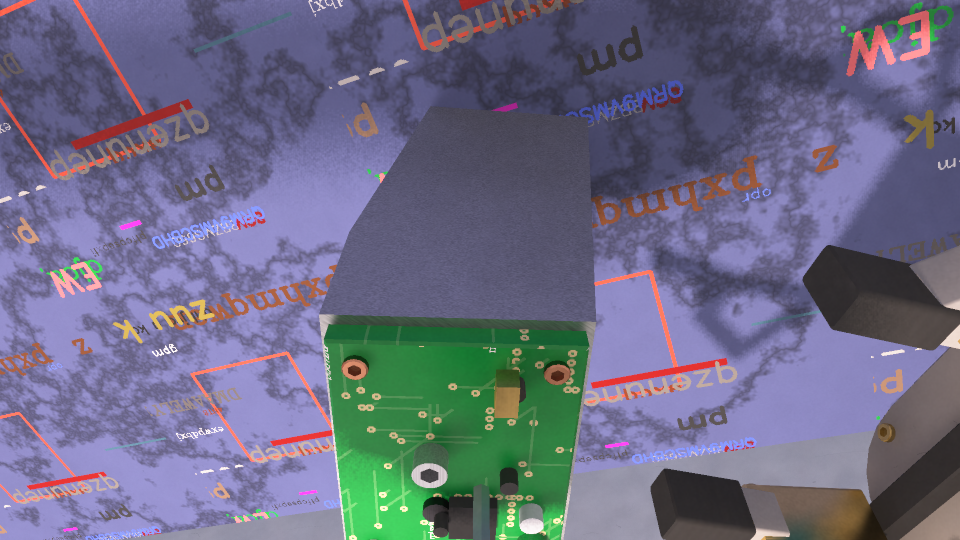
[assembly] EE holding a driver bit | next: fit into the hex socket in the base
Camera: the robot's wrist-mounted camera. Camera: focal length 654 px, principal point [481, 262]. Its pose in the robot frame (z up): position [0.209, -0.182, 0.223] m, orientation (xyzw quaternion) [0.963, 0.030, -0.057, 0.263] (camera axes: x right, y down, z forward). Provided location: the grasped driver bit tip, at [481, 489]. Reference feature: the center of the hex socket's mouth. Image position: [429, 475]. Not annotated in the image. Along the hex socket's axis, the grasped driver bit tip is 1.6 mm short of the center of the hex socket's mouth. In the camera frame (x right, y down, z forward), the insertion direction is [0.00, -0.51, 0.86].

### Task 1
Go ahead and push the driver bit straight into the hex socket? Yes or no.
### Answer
No. Move the driver bit 0.0102 m left and 0.0014 m toward the camera. Then guide it straight in.

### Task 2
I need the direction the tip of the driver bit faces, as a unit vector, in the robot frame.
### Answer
[-0.13, 0.00, -0.99]

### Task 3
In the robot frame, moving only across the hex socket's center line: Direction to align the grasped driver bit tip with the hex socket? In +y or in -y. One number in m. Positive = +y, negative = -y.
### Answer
0.0016

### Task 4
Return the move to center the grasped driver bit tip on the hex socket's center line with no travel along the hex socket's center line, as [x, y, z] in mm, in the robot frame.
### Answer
[-10.1, 1.6, 1.3]

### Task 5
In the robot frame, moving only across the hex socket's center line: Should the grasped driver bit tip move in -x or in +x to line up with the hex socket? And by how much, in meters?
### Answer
-x, 0.0101 m
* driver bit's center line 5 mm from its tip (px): [481, 510]
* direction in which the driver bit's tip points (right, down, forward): [0.00, -0.51, 0.86]
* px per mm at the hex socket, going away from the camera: 3.5
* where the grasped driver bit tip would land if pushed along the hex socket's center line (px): [481, 482]
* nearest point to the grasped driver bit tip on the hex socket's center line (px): [428, 482]
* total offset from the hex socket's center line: 0.0103 m
